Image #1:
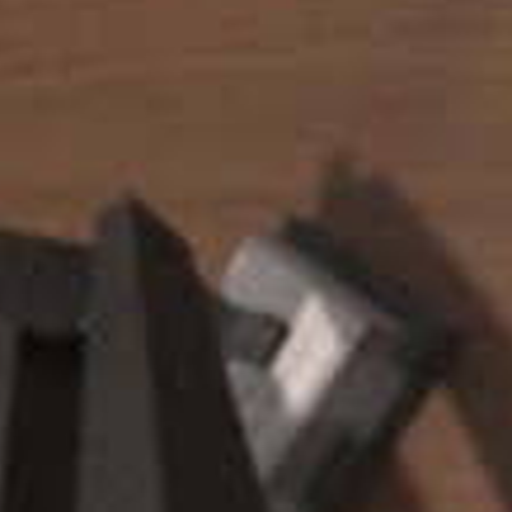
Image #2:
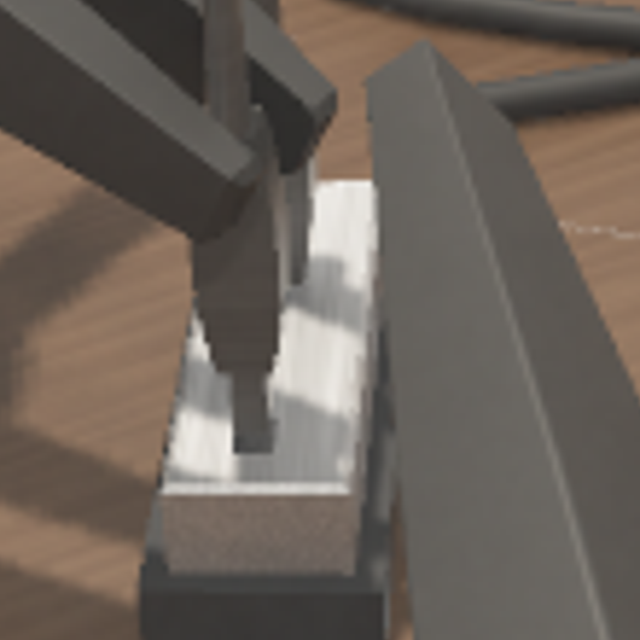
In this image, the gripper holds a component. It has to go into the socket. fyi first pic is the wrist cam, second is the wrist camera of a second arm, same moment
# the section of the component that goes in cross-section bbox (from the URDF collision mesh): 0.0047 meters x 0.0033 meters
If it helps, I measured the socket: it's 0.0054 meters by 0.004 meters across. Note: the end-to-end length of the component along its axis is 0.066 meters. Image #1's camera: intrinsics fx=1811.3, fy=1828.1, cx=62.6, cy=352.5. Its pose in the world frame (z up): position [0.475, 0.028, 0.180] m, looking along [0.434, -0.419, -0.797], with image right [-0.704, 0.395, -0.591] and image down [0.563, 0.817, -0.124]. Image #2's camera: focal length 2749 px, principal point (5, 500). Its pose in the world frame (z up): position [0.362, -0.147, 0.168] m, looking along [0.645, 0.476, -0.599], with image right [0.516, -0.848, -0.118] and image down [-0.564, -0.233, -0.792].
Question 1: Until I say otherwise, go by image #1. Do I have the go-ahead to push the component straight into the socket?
Yes. It's lined up and straight, so push it straight in.

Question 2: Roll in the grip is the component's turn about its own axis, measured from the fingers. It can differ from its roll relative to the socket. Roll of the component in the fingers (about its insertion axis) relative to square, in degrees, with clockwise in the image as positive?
-28°

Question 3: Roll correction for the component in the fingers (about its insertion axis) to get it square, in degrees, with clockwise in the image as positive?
28°
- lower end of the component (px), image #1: (258, 338)
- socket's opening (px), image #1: (268, 341)
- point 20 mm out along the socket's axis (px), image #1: (163, 314)
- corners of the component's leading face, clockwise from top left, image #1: (259, 310), (281, 328), (257, 366), (235, 348)
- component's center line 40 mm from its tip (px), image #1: (21, 277)
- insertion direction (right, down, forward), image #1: [0.59, 0.12, 0.80]
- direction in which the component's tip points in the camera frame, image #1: [0.59, 0.12, 0.80]
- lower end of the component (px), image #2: (253, 418)
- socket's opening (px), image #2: (254, 436)
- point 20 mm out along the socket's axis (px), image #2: (240, 254)
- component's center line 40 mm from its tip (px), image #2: (223, 29)
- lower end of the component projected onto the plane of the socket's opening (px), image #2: (254, 436)
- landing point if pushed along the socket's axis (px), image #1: (268, 341)

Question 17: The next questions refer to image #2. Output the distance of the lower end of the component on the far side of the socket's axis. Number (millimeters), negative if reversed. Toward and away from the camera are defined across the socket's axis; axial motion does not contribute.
0.0
